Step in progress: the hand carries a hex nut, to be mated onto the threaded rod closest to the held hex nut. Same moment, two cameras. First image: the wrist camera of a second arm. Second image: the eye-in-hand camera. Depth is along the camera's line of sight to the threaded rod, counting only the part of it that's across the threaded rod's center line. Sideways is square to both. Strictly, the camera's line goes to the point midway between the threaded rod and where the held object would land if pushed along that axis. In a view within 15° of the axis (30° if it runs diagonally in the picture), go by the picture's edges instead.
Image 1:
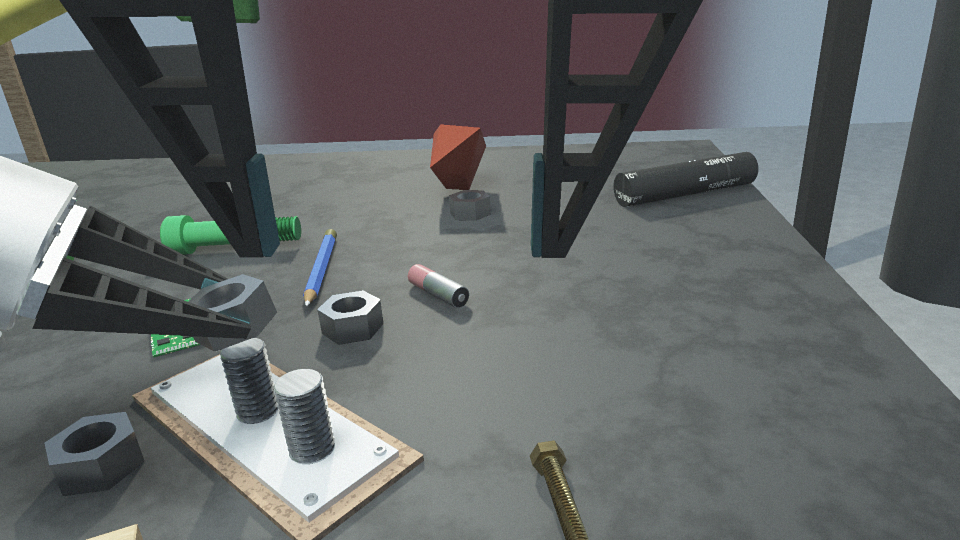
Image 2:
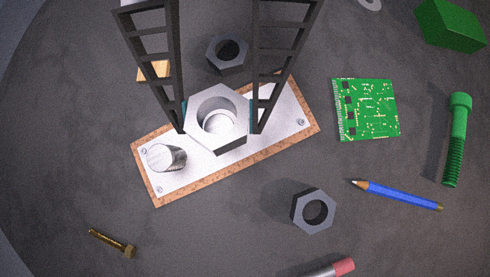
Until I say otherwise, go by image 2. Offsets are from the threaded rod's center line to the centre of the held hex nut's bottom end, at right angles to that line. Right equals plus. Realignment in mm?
-2 mm

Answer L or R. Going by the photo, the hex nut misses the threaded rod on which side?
R

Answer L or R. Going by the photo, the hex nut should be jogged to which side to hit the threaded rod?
L

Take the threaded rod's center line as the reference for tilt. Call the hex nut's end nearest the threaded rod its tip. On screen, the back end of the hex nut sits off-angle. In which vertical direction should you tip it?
Down
